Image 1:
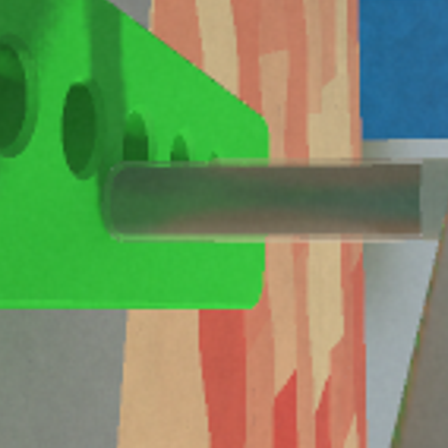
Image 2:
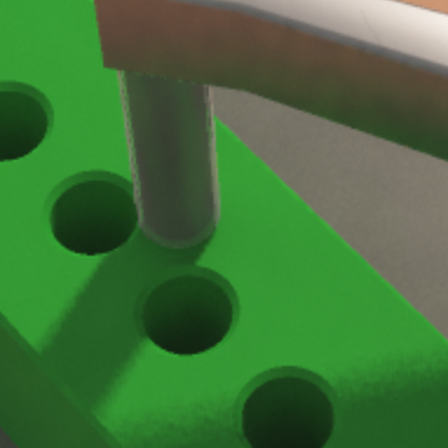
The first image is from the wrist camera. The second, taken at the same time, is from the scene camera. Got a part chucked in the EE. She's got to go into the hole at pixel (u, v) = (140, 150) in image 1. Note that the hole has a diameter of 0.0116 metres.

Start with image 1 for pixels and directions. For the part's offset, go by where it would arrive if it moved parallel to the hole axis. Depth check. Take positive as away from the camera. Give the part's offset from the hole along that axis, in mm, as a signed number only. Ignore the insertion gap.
-9.0

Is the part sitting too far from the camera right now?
No

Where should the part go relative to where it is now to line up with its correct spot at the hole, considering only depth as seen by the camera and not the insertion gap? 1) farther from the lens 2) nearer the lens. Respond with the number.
1

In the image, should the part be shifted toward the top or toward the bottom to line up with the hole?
Toward the top
